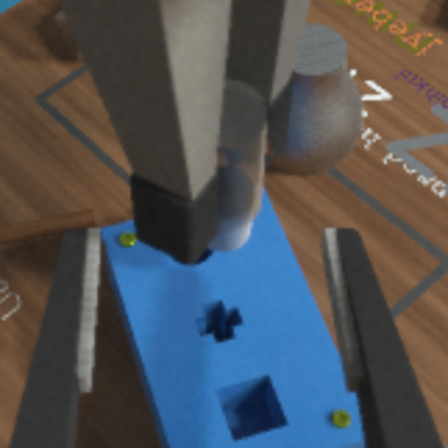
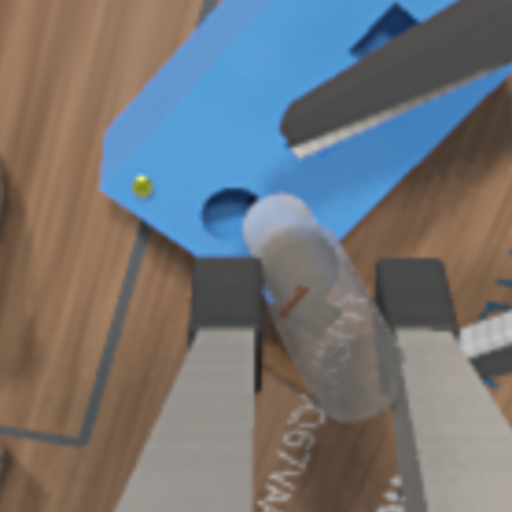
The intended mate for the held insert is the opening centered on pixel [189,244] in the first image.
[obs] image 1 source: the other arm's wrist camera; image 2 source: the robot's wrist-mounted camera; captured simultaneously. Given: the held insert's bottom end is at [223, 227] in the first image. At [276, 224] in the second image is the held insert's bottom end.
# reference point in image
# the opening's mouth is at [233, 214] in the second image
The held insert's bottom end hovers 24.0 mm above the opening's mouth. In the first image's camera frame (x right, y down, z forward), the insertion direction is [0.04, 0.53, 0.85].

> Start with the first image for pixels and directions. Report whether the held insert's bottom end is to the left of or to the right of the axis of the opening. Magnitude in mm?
7.5 mm right
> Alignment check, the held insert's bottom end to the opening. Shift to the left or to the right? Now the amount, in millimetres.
7.5 mm left
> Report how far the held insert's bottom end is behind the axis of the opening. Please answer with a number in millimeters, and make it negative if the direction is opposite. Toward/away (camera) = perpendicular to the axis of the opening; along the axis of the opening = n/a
-11.3
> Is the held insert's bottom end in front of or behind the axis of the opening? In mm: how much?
11.3 mm in front
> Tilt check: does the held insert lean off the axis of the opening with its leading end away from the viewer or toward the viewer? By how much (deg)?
10 degrees away
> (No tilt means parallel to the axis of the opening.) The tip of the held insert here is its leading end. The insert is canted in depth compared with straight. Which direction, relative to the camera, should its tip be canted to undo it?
Toward the camera
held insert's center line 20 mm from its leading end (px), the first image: [224, 184]
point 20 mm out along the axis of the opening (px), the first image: [188, 195]
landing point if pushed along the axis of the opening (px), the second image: [264, 156]
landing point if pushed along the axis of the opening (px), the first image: [221, 285]
